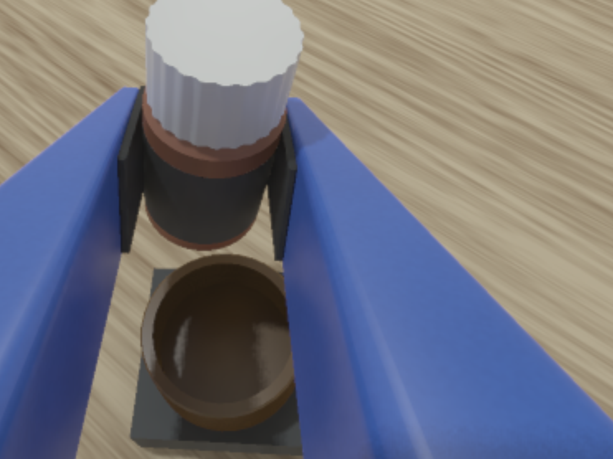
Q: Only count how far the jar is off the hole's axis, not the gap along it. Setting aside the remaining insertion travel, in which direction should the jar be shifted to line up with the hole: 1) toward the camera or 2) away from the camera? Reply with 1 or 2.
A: 1

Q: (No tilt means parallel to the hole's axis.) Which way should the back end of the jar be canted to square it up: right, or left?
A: It should be canted left.

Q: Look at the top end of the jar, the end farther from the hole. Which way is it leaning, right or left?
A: Right

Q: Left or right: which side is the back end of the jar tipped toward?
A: Right
